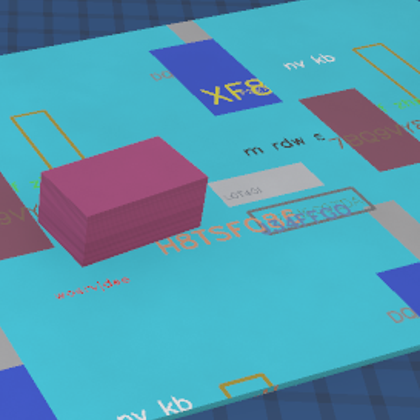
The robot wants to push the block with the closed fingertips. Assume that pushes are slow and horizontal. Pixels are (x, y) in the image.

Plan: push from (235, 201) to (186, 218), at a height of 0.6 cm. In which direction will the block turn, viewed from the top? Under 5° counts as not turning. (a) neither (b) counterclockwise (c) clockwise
c
